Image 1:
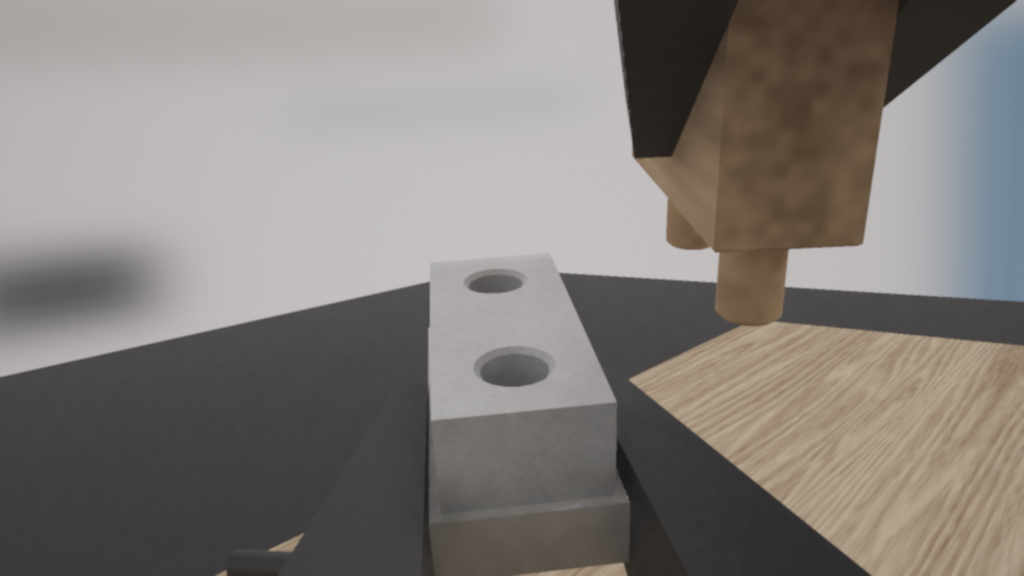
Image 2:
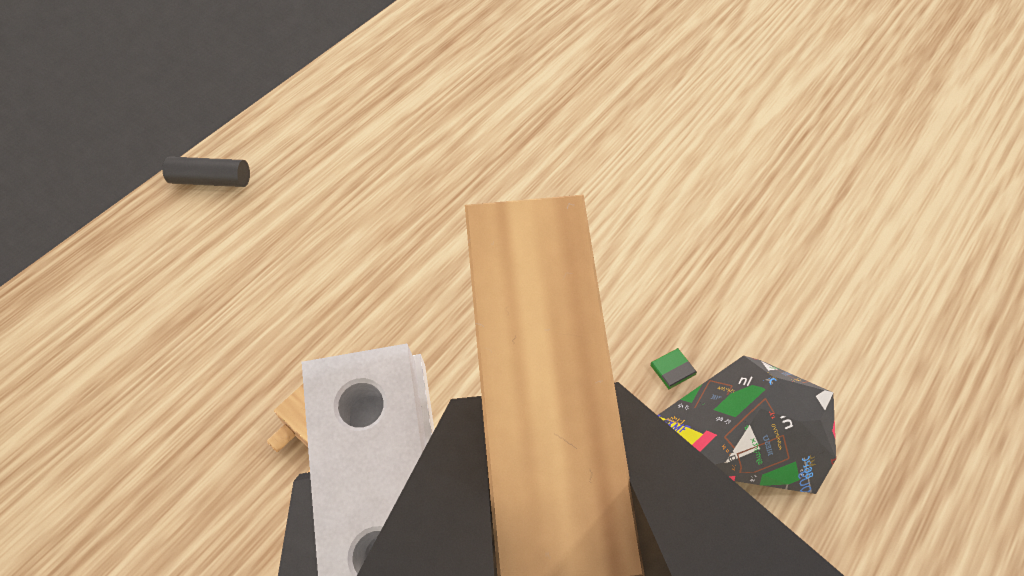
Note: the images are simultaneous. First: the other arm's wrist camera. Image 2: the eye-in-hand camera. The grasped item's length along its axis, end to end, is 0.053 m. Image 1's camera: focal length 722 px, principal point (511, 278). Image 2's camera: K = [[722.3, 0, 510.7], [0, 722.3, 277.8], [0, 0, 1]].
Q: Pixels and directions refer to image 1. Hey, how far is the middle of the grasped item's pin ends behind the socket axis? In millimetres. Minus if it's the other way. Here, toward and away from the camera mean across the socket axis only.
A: 7.7
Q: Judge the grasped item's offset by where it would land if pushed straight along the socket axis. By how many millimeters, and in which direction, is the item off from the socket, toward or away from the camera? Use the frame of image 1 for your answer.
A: 7.7 mm away from the camera
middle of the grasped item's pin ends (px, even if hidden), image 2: (532, 443)
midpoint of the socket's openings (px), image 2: (367, 477)
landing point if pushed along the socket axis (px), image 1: (714, 299)
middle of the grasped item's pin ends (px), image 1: (715, 274)
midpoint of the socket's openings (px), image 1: (503, 317)
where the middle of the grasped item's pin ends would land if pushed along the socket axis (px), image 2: (531, 447)
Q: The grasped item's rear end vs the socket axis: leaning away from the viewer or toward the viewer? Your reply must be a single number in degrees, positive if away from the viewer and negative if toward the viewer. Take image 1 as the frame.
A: 1
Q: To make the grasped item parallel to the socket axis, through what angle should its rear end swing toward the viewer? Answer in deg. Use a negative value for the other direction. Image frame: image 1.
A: 1
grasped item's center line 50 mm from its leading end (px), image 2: (545, 377)
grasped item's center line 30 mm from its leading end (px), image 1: (729, 73)
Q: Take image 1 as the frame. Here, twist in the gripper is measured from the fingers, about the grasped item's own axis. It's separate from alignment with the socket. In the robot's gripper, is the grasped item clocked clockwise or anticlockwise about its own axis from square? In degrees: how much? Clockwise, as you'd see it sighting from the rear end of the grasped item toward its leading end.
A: 0 degrees
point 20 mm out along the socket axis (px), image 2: (347, 463)
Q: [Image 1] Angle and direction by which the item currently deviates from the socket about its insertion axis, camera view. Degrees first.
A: 5° clockwise
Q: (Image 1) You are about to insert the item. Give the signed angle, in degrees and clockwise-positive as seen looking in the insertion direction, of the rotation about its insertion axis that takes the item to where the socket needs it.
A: -5°
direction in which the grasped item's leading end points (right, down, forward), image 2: [-0.01, 0.39, 0.92]
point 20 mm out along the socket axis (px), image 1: (496, 191)
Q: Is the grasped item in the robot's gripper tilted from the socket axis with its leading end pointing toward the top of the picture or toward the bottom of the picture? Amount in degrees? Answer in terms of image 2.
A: down, 1 degree
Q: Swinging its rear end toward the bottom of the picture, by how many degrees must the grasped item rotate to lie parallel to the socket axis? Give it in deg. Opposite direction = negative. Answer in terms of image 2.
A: 1
